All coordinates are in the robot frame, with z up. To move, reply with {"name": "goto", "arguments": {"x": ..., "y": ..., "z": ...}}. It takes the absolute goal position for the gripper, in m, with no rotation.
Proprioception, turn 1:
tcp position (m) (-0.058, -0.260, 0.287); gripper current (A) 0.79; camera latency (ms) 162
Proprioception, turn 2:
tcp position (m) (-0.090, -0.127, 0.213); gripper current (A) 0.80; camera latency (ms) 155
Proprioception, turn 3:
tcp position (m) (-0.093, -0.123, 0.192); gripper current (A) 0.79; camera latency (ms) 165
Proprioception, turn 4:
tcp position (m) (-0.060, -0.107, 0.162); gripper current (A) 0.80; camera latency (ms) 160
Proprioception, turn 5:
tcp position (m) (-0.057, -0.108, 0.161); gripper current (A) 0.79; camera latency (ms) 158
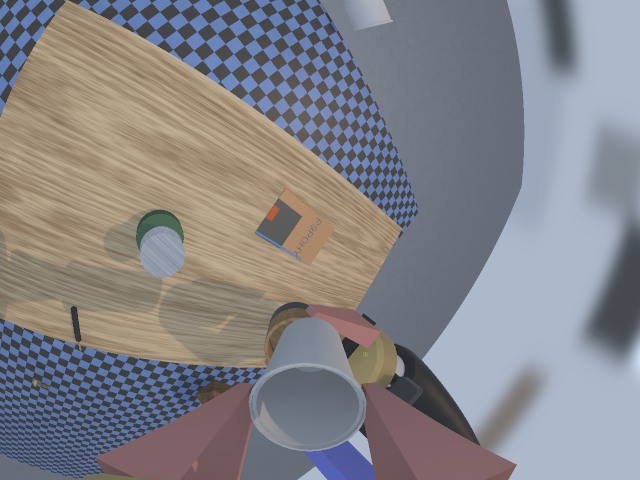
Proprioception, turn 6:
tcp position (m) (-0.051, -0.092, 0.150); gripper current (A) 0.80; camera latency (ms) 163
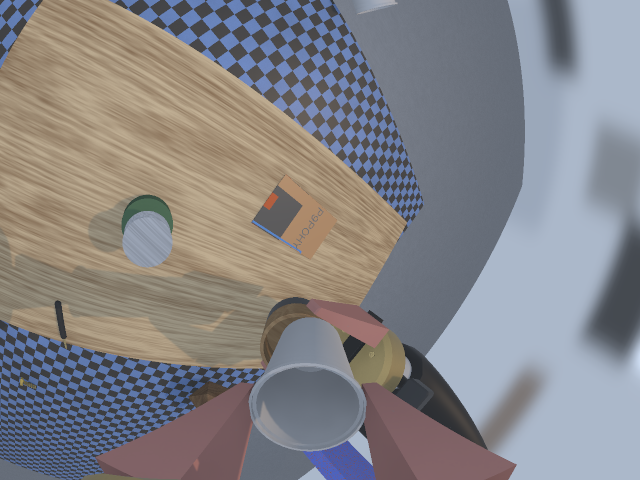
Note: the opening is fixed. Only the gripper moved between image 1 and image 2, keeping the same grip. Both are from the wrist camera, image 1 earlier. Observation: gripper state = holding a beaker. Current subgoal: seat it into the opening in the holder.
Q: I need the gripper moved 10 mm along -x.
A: {"name": "goto", "arguments": {"x": -0.061, "y": -0.092, "z": 0.150}}
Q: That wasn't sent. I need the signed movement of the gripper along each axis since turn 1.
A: (0.007, 0.168, -0.137)
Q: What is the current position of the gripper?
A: (-0.051, -0.092, 0.150)
